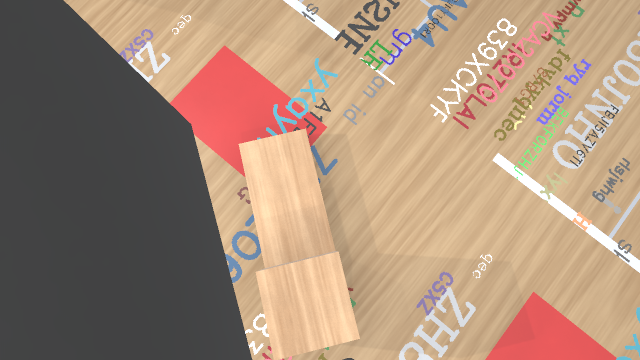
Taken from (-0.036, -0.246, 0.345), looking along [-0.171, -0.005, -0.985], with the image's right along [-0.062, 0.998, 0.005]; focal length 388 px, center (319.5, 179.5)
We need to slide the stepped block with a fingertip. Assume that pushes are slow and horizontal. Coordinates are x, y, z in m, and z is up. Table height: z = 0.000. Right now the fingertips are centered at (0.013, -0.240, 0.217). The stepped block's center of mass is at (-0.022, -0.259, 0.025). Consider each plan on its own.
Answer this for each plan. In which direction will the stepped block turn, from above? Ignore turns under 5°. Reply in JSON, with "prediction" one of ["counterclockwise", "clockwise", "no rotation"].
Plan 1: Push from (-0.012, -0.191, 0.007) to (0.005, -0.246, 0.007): {"prediction": "clockwise"}
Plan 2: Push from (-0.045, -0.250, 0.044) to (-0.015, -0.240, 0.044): {"prediction": "clockwise"}
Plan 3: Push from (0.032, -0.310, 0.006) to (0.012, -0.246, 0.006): {"prediction": "counterclockwise"}
